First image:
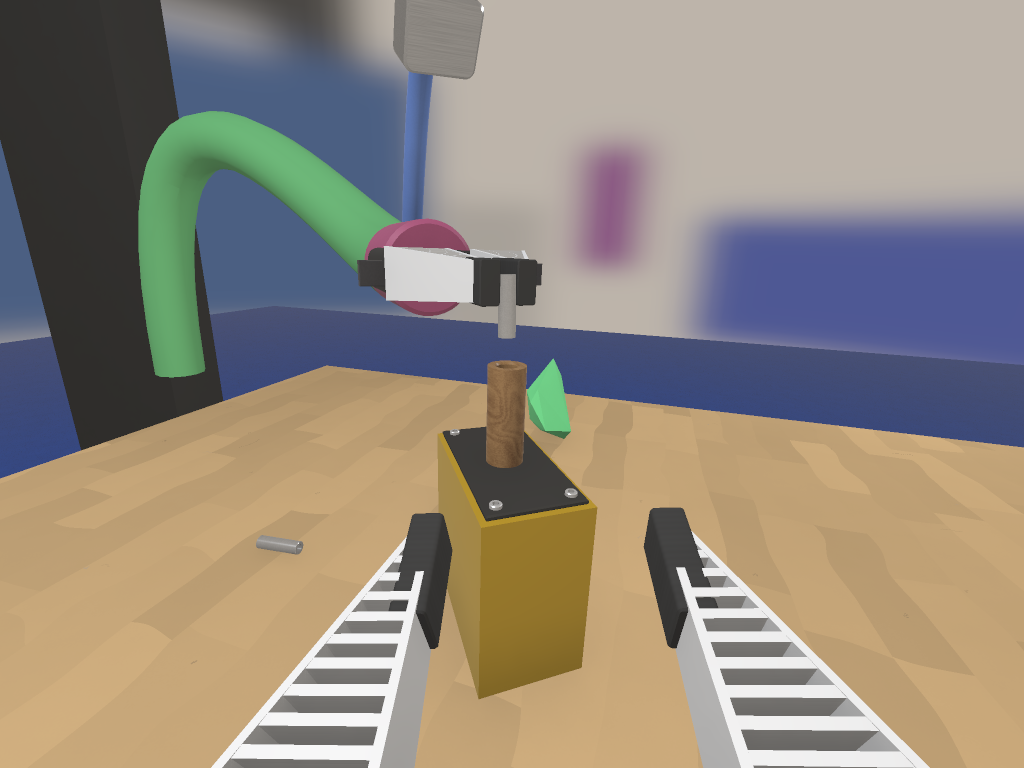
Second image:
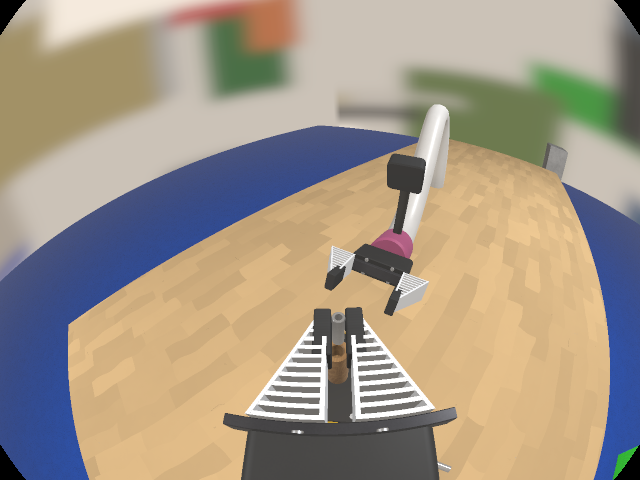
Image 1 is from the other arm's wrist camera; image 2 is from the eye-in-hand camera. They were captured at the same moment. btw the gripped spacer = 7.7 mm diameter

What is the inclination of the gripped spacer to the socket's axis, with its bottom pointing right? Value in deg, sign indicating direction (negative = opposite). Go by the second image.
-1
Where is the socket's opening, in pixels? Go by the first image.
(507, 365)
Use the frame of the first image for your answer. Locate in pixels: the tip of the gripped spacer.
(506, 336)
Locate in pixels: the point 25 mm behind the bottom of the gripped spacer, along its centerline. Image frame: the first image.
(507, 278)
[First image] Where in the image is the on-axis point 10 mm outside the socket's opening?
(508, 343)
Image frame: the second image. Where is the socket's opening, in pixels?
(336, 350)
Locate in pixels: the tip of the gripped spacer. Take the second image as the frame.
(338, 339)
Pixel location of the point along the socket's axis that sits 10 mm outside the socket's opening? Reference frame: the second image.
(336, 343)
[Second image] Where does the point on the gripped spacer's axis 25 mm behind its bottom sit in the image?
(338, 318)
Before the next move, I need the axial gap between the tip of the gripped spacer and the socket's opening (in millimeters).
13.1 mm
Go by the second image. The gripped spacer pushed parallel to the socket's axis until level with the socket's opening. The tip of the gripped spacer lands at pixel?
(338, 349)
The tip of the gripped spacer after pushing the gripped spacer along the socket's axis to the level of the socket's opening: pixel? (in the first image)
(505, 366)
